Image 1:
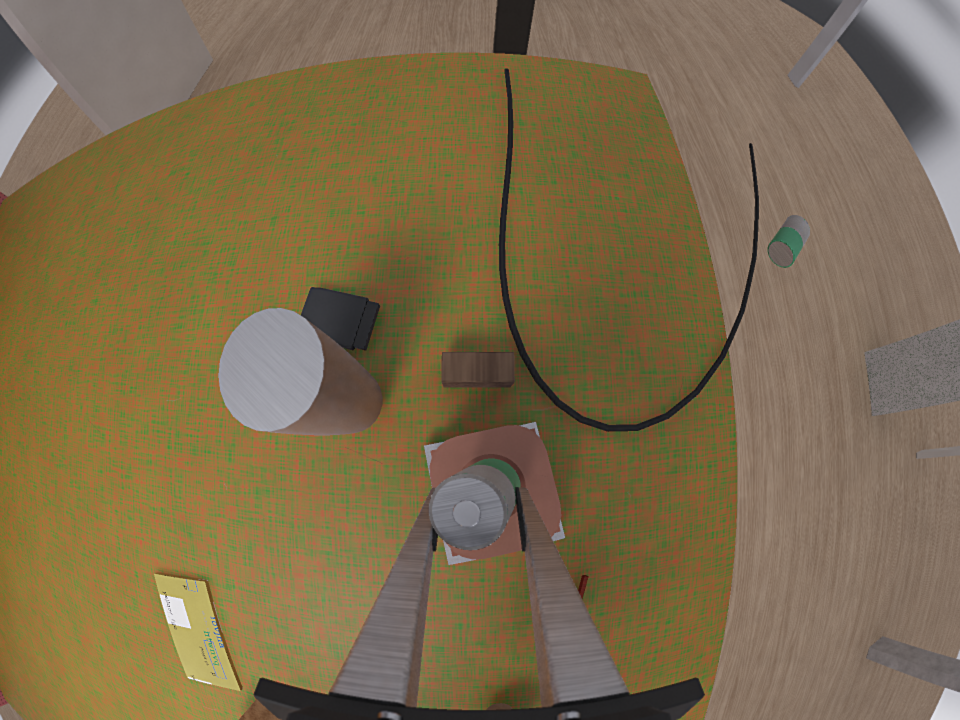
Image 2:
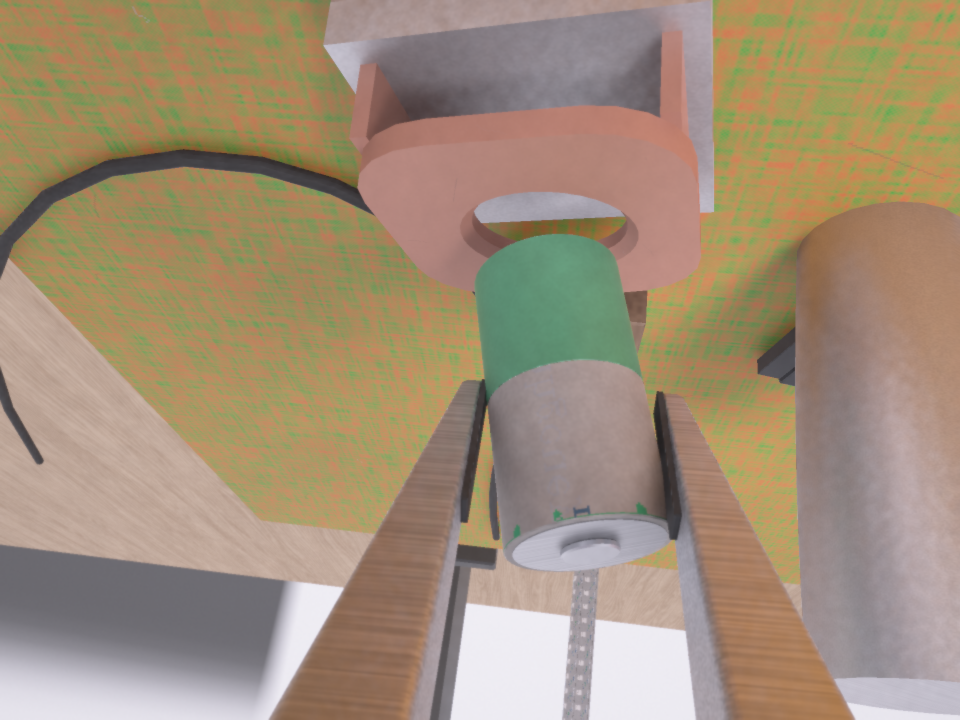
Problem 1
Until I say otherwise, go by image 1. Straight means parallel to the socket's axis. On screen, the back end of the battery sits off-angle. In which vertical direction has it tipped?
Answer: Down
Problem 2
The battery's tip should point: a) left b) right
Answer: a
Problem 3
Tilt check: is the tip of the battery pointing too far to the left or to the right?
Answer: right
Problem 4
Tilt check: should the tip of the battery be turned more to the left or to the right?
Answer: left
